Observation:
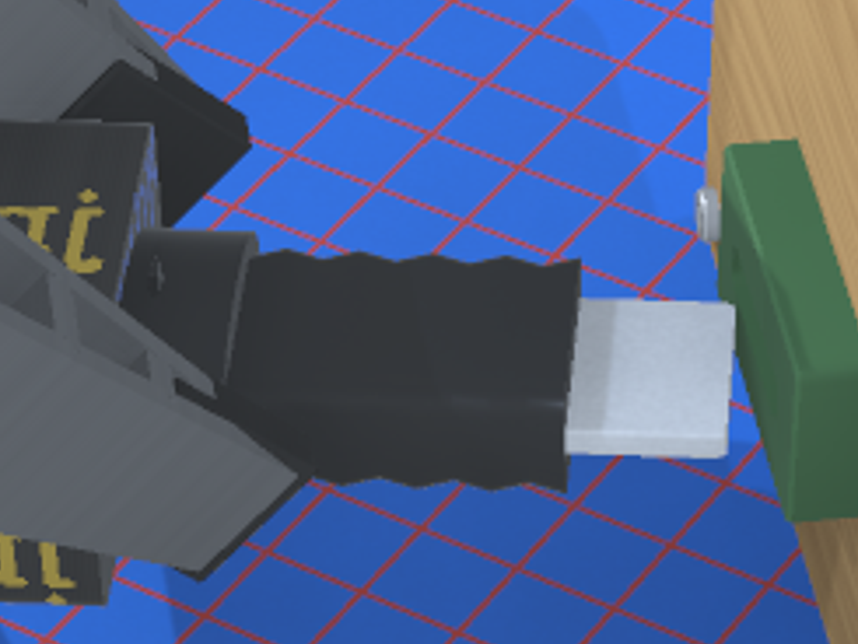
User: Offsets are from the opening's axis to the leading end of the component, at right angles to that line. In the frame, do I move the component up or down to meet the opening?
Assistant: up

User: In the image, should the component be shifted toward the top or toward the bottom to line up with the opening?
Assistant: Toward the top

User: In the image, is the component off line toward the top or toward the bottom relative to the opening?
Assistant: Toward the bottom

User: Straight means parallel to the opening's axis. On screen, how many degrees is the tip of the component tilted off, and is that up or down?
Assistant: 7°, down

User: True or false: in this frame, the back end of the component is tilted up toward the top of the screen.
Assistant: True

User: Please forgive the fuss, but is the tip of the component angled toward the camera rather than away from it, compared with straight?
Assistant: Yes

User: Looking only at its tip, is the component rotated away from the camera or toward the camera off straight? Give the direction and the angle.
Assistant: Toward the camera, 12°

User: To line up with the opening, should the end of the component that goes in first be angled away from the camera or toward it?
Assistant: away
